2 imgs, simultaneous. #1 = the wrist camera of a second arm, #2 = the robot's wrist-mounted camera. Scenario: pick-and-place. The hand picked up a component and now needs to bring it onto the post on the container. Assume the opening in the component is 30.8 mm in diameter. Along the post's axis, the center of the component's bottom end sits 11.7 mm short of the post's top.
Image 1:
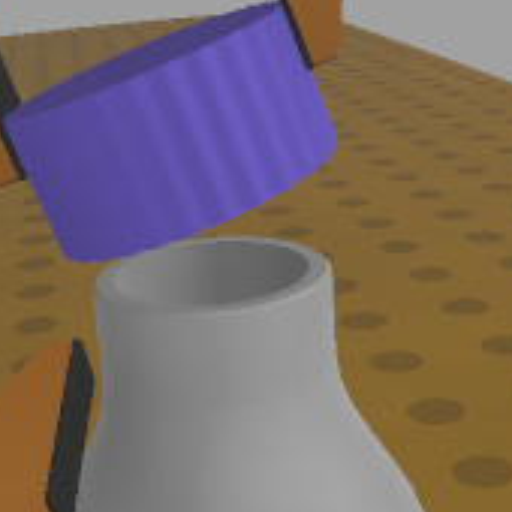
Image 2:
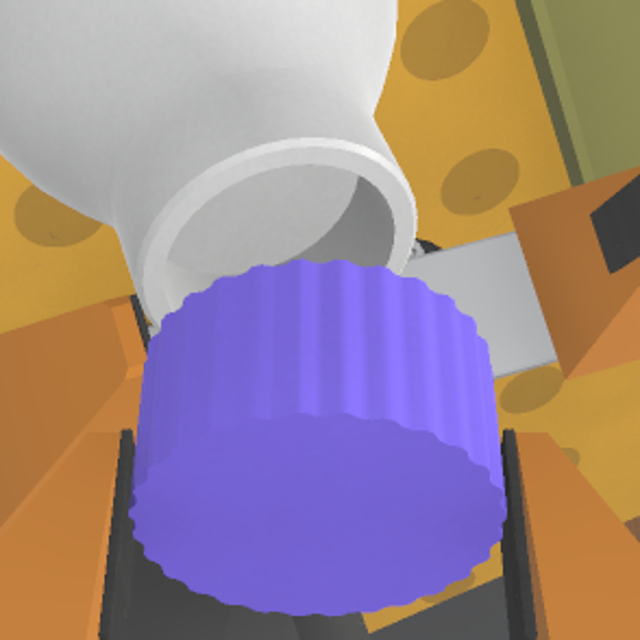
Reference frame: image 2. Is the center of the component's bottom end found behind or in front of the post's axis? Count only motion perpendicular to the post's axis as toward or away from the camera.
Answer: Behind

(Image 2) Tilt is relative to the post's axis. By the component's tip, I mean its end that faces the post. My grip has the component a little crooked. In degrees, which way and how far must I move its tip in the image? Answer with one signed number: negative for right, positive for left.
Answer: 17.7°

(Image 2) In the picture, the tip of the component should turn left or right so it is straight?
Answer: left

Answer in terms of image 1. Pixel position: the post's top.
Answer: [211, 270]

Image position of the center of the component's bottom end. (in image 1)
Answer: [198, 193]

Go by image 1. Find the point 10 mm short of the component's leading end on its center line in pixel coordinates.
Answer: [166, 115]

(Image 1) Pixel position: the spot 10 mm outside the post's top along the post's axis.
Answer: [205, 194]

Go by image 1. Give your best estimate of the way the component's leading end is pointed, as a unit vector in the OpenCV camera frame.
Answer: [0.34, 0.87, 0.36]

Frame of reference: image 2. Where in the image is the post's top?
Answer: [281, 260]

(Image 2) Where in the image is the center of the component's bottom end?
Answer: [317, 378]

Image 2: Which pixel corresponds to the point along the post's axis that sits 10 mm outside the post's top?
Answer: [310, 328]

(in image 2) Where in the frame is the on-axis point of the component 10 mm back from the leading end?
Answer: [317, 460]

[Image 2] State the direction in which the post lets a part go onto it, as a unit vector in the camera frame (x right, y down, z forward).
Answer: [-0.31, -0.73, 0.62]

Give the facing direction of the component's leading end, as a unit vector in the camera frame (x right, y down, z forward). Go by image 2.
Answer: [0.00, -0.78, 0.62]

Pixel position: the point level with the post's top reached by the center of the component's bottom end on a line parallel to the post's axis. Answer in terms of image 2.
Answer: [284, 299]

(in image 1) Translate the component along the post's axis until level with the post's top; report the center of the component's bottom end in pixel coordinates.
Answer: [206, 286]
